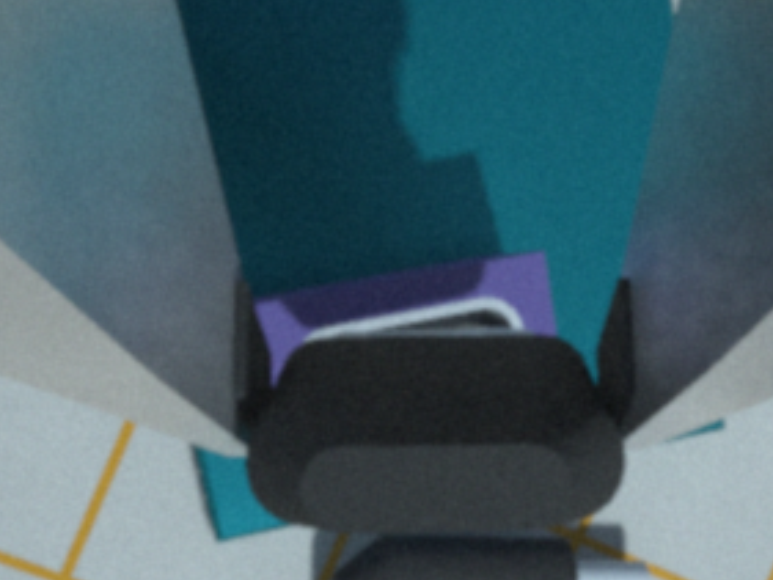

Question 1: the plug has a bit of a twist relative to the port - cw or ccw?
cw

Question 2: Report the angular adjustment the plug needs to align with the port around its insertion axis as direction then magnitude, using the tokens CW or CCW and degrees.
CCW 8

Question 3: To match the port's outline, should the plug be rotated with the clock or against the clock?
against

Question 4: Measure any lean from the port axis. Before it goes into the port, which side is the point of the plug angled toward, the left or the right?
It's angled toward the right.

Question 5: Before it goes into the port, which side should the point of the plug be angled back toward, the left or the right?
It should be angled back toward the left.

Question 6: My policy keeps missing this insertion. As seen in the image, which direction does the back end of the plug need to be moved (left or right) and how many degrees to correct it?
Right, 13 degrees

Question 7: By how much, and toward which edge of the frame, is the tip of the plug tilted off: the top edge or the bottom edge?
9° toward the top edge

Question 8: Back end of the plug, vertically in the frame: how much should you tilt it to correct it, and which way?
9°, up
